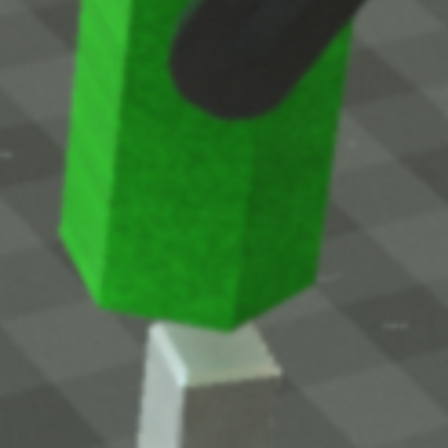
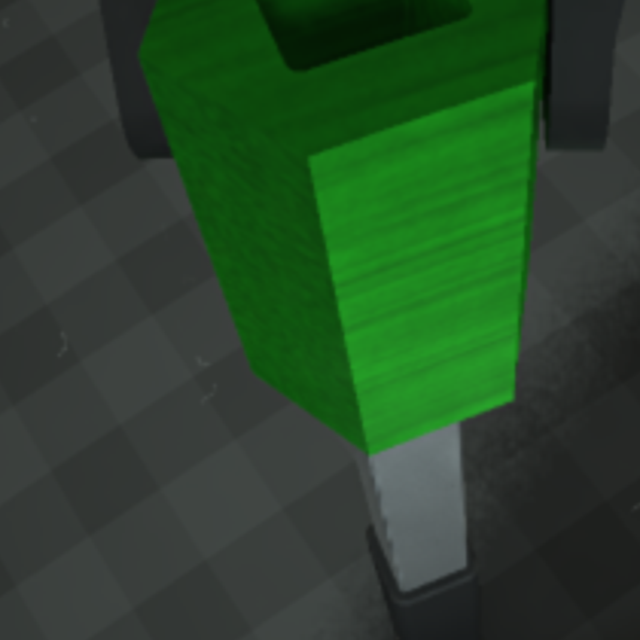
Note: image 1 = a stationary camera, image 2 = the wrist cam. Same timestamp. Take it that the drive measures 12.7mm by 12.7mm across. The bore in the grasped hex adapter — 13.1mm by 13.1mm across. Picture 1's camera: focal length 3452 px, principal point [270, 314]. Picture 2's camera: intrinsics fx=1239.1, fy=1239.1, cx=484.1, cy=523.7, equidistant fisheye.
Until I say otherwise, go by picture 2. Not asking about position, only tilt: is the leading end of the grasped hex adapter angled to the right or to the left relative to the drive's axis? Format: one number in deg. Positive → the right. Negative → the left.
-1
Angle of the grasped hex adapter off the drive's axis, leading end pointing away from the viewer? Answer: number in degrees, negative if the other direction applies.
-1
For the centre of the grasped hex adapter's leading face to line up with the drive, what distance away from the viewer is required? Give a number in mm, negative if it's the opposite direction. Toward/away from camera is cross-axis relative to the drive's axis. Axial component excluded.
4
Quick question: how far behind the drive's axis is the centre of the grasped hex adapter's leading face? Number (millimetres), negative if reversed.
-4
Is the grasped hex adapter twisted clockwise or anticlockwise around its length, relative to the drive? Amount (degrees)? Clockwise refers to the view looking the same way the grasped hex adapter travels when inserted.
0°
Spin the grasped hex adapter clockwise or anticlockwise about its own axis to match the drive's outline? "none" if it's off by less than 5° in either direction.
none
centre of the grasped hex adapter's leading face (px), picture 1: [187, 261]
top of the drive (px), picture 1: [215, 342]
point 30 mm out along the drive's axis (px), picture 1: [239, 127]
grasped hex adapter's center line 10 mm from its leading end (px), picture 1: [195, 189]
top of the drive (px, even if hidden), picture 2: [387, 336]
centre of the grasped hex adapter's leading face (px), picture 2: [392, 320]
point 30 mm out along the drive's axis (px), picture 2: [364, 189]
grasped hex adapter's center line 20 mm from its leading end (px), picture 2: [379, 213]
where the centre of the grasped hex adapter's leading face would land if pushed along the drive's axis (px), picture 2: [399, 370]
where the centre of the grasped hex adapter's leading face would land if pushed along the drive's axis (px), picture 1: [178, 345]
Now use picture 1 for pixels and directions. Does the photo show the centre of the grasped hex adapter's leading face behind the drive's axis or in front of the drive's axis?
in front
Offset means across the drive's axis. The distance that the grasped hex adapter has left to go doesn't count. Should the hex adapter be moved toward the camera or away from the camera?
away from the camera
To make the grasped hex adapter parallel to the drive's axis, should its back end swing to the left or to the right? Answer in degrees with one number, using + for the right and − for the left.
-1
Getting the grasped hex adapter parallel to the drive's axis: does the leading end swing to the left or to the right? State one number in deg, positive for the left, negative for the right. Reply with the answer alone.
-1
